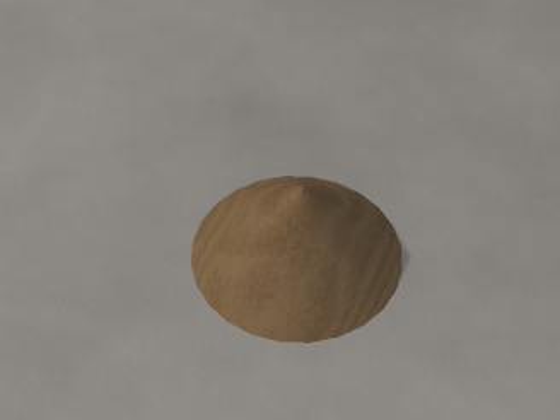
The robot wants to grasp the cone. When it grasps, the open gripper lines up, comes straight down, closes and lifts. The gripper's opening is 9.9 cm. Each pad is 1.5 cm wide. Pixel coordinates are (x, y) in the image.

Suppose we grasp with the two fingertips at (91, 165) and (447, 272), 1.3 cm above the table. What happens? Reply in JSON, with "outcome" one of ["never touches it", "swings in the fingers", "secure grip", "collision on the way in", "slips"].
{"outcome": "slips"}
